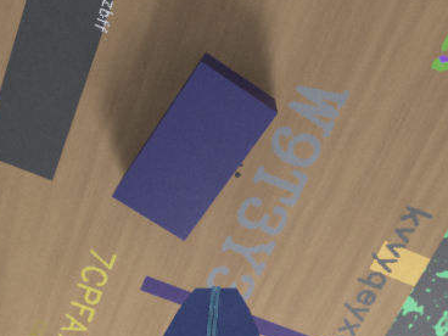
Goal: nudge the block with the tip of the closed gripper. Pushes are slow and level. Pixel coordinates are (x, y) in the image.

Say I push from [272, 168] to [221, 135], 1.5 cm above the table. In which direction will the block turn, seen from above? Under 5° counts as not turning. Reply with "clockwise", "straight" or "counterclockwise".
counterclockwise
